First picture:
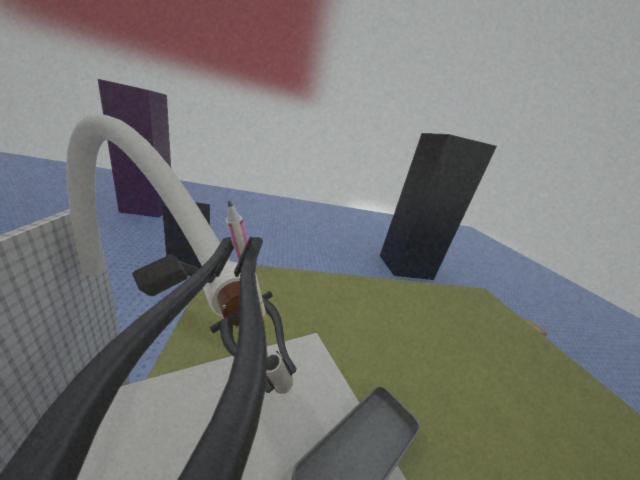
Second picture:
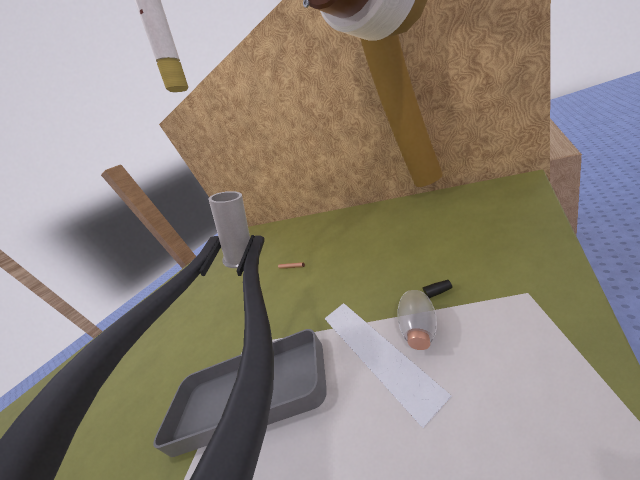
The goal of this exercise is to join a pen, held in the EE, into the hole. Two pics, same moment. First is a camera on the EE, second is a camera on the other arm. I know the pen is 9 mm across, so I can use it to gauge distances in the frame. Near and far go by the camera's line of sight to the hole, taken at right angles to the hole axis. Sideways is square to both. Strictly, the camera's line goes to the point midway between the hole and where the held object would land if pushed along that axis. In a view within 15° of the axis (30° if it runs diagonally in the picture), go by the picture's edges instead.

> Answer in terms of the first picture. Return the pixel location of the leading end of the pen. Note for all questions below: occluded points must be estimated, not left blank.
(262, 321)
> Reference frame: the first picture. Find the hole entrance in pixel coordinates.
(271, 362)
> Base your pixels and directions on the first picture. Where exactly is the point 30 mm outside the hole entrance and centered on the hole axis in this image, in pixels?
(261, 344)
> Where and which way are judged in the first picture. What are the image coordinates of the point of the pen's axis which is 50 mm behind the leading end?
(249, 276)
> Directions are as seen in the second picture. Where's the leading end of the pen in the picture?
(178, 90)
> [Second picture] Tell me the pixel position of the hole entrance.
(225, 196)
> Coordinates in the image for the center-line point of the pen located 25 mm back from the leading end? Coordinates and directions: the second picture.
(152, 15)
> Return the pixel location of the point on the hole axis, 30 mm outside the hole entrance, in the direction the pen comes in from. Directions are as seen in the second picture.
(212, 138)
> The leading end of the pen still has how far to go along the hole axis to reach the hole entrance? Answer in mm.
49.5 mm
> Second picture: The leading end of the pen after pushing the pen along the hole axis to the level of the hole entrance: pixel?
(207, 199)
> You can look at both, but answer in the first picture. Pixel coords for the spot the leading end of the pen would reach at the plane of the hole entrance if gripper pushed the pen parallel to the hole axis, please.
(278, 353)
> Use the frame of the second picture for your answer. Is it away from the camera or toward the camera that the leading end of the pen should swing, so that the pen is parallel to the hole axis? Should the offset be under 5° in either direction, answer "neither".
Away
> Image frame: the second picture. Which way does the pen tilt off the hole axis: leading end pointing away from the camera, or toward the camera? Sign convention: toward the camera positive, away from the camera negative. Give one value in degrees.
7
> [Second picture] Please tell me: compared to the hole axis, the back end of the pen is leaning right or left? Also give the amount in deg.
Left, 4°
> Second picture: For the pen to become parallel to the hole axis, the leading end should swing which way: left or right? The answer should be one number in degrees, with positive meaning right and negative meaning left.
-4
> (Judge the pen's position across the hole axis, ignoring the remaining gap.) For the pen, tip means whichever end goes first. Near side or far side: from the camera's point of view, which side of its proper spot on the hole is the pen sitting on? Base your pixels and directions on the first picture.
Far side
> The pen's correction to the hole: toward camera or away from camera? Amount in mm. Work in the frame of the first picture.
Toward camera, 3.6 mm.
